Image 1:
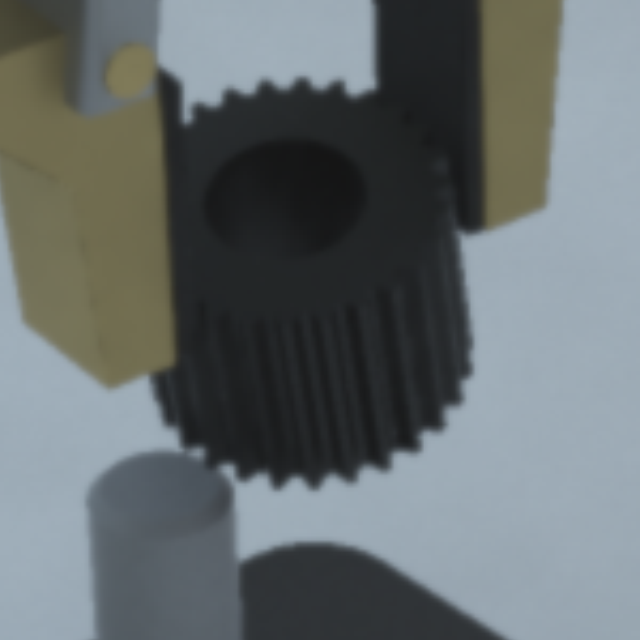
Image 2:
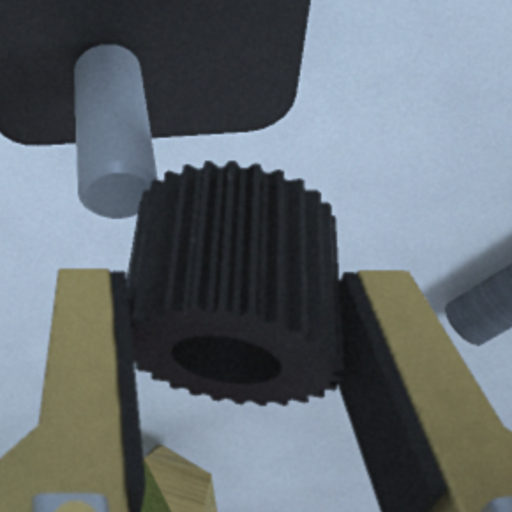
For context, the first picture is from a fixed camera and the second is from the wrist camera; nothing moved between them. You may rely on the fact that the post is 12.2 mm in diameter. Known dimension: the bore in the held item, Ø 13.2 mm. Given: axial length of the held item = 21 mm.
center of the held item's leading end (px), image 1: (312, 364)
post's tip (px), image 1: (159, 484)
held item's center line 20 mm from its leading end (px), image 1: (285, 204)
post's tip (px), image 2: (118, 196)
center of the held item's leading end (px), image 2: (233, 219)
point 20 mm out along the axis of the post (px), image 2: (129, 312)
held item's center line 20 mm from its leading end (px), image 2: (225, 356)
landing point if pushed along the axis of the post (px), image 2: (227, 194)
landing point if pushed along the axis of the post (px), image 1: (314, 413)

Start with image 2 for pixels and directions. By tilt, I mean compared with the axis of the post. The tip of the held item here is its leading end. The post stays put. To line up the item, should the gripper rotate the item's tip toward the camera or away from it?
Rotate the tip 6.9° away from the camera.

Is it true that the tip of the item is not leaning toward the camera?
No

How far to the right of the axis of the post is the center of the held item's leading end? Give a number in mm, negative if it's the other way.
15.7

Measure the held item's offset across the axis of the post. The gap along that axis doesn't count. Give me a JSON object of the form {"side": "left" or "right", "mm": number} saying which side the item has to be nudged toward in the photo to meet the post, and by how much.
{"side": "left", "mm": 15.7}
